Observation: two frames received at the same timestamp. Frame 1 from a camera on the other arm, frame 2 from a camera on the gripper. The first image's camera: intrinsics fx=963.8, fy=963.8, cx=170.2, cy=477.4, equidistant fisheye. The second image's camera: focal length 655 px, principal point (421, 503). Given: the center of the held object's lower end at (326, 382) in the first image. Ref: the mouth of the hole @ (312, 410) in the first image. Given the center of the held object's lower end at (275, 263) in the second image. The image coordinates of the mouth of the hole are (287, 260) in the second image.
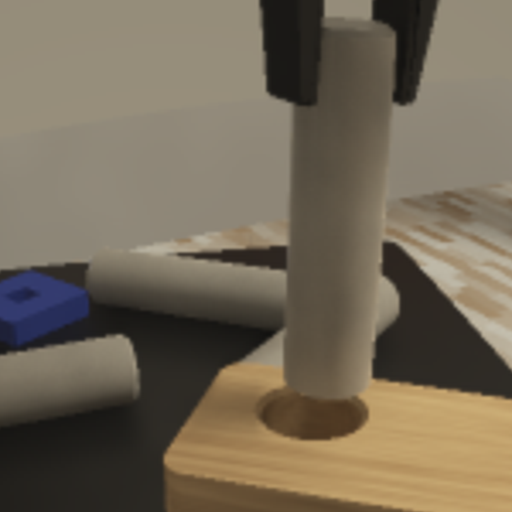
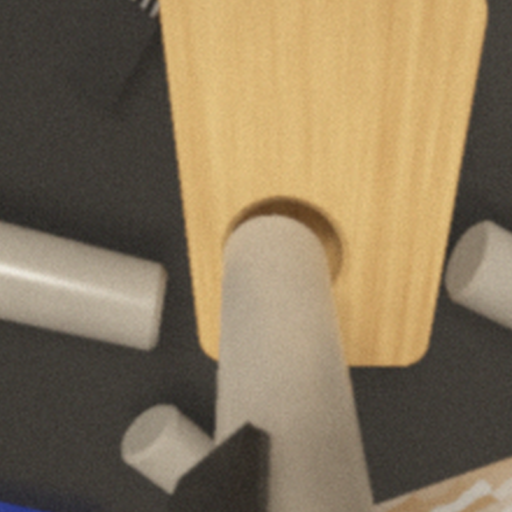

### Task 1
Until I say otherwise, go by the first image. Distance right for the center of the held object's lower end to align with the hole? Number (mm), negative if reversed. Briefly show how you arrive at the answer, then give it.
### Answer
Leading end at (326, 382), hole at (312, 410)
Gap along the axis ≈ 8.7 mm
Pushed straight in, it lands at (325, 407)
Its miss has a component of 13.1 px right
Scale that way ≈ 3.21 px/mm
Offset = 13.1 / 3.21 = 4.1 mm
=> -4.1
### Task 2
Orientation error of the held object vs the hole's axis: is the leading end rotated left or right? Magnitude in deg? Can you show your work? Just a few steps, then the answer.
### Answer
Leading end at (326, 382)
50 mm back along its center line: (336, 229)
If it were straight, that would be at (330, 228)
The difference has a component of 5.1 px right
At about 3.51 px/mm, that's 5.1 / 3.51 = 1.5 mm
Its rear end leans asin(1.5 / 50) = 2° that way, so its leading end points left
=> 2° left
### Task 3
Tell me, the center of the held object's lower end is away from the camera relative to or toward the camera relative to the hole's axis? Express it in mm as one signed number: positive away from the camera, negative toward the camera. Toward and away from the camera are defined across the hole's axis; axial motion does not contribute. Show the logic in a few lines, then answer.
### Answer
The first image: leading end at (326, 382), hole at (312, 410)
The second image: leading end at (275, 263), hole at (287, 260)
Let g be the gap along the axis, d the offset away from the first image's camera, and s the offset to the right in the first image
s ≈ 4.1 mm
In the first image it looks 8.8 mm out along the axis: 0.87 g + 0.5 d = 8.8
In the second image it looks -3.0 mm across the axis (right is positive): -0.99 d - 0.13 s = -3.0
Solving: g = 8.7 mm, d = 2.5 mm
=> 2.5
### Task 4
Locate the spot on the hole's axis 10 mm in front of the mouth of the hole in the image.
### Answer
(312, 382)
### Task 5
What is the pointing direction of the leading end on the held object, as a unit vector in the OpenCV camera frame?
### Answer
[0.02, 0.82, 0.57]
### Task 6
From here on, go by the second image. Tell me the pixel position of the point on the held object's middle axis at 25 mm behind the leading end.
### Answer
(279, 313)
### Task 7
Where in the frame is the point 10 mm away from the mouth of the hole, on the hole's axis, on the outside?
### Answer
(288, 279)
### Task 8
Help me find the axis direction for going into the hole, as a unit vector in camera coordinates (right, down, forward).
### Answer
[-0.17, -0.75, 0.64]
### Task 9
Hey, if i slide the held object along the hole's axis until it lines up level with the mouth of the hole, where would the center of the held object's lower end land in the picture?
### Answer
(274, 247)
